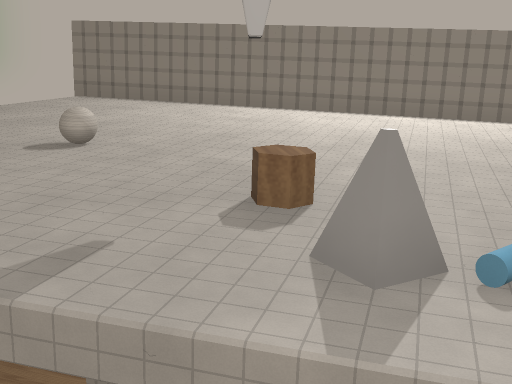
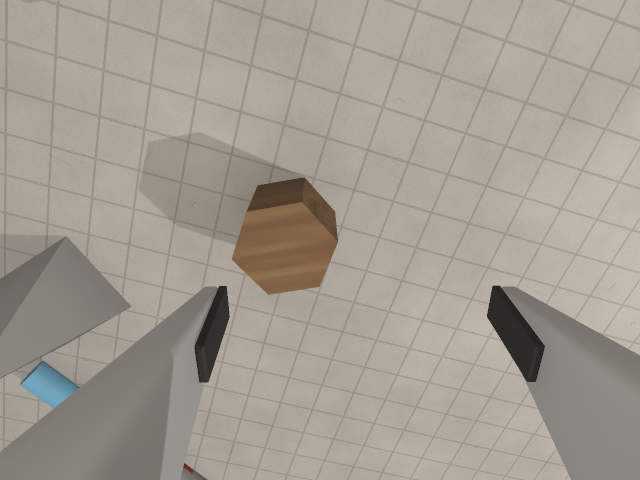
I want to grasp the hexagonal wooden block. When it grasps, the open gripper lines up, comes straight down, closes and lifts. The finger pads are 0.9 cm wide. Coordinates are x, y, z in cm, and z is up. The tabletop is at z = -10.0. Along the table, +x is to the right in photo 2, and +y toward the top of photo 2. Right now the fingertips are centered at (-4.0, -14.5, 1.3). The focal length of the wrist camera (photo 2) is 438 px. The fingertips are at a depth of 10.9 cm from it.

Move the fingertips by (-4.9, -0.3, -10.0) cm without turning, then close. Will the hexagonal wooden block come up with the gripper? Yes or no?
No

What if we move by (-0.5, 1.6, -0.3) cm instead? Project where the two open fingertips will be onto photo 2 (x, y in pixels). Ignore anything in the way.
(205, 236) and (476, 236)

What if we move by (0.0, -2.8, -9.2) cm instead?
(270, 246) and (409, 246)
